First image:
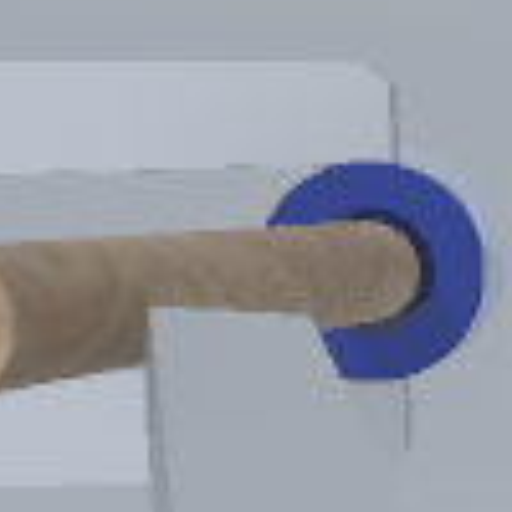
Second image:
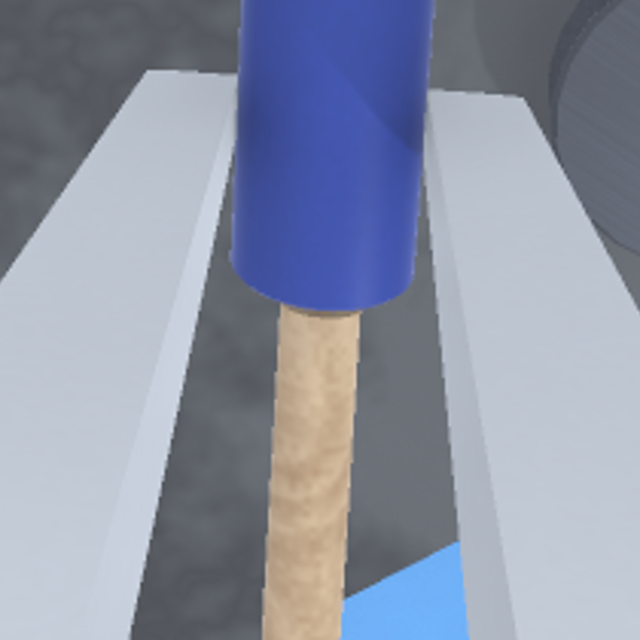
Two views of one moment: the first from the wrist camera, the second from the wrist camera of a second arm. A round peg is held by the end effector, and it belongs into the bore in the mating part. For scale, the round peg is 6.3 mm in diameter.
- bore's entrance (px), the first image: [368, 271]
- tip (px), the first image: [368, 270]
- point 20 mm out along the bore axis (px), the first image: [354, 280]
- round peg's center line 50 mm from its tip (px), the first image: [111, 303]
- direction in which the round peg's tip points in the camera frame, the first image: [0.48, 0.06, 0.87]
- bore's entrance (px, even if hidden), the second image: [321, 267]
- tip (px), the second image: [320, 304]
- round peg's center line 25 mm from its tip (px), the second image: [302, 606]
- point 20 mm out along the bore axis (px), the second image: [308, 485]
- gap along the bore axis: 3.4 mm
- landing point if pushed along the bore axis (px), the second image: [322, 266]
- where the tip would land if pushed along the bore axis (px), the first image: [370, 269]
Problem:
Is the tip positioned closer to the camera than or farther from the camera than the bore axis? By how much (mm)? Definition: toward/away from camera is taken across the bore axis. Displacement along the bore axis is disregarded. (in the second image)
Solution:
farther, 0.1 mm
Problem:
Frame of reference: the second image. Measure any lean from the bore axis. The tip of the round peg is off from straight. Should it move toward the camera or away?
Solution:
toward
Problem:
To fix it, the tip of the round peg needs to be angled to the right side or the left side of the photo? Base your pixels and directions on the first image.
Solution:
It needs to be angled to the left side.
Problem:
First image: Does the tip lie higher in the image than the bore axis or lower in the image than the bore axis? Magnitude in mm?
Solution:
higher, 0.1 mm
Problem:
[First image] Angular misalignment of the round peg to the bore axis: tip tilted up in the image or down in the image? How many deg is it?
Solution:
0°
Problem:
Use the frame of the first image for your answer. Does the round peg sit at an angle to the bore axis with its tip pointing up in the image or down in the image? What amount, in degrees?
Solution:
0°
